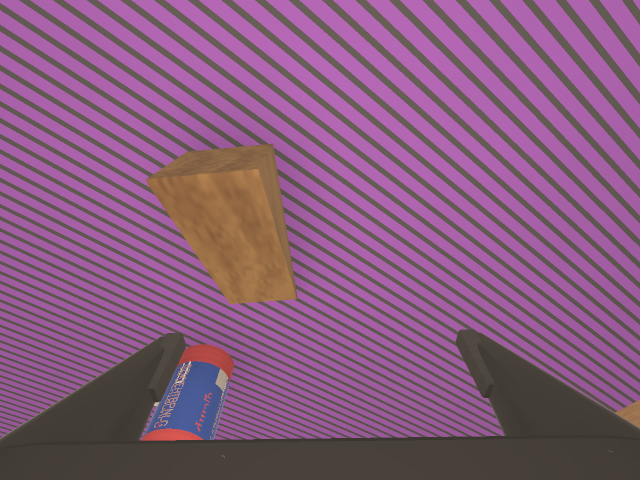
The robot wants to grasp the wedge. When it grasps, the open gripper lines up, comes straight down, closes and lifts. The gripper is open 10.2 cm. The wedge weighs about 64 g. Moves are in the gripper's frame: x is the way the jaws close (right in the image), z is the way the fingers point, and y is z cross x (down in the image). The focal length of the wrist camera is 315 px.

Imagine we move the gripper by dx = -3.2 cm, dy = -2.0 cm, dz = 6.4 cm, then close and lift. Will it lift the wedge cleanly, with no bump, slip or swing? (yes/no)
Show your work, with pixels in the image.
Open fingertips: (160, 219) and (356, 216)
Their height above the table: 1.5 cm
Way in: clear.
The fingers overlap it by 1.8 cm from their tips.
Width at the pads: 4.4 cm
Once gripped, the pads press on it head-on.
Weight: about 64 g
Center of mass: (238, 222), 0.2 cm horizontally from the middle of where it's gripped
The pads can hold that.
Answer: yes
